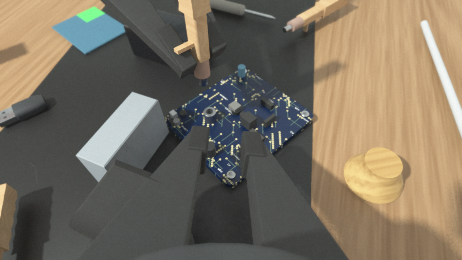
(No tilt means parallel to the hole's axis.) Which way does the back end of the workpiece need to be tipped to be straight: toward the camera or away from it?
The back end needs to be tipped toward the camera.

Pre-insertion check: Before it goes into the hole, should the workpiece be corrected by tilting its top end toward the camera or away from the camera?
Its top end should be tilted 3° toward the camera.

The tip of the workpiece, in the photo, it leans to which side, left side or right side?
left

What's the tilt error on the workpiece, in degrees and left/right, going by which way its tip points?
2° left

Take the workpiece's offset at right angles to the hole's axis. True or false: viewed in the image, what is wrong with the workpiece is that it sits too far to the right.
False

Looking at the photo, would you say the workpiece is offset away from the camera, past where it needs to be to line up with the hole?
No

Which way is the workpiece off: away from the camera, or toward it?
toward

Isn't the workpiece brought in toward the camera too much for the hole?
Yes
